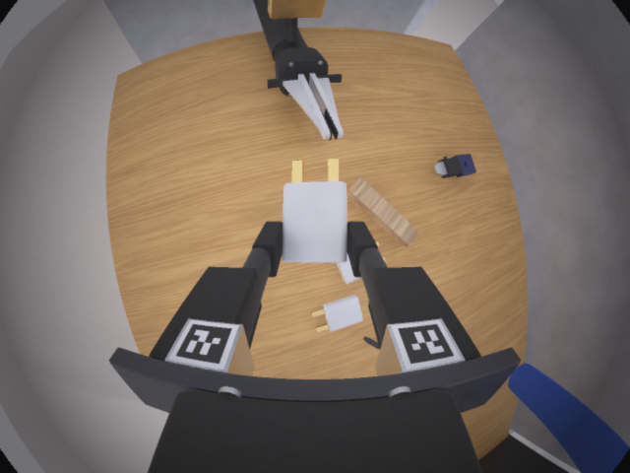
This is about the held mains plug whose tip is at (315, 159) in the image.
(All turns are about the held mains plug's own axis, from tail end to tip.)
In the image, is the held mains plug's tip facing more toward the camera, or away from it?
away

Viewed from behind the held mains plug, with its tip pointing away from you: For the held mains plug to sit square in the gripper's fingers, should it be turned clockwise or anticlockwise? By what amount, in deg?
8° clockwise
